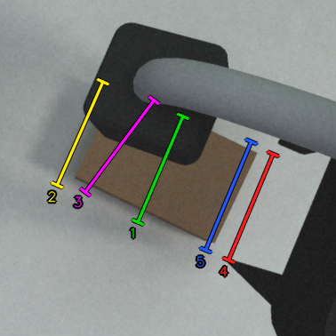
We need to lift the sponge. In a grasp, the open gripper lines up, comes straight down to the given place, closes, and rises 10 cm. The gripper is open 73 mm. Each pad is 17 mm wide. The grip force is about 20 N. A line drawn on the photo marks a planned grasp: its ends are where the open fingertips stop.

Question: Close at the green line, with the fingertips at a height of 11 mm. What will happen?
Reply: It's held firmly, and lifts cleanly.
